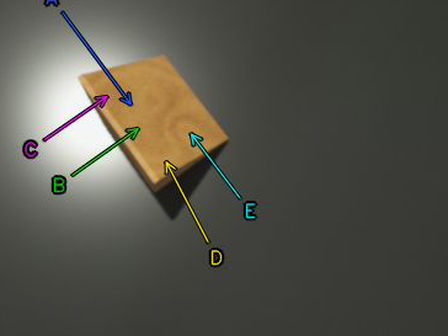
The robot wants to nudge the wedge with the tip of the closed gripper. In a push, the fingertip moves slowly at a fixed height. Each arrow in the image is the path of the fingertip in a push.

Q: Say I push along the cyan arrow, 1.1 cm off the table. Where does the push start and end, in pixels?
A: From [239, 197] to [191, 134]

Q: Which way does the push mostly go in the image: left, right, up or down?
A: up

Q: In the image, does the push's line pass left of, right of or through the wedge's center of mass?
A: Right of it

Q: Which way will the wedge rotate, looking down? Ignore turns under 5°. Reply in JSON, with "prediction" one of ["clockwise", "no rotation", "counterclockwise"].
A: {"prediction": "counterclockwise"}
